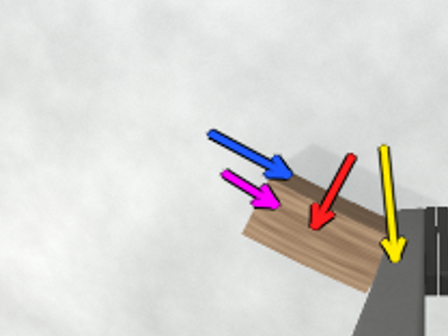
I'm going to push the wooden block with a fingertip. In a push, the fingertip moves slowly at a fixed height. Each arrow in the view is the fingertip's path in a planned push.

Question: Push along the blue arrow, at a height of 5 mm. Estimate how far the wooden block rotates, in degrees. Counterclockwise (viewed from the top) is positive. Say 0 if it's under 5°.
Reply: -12
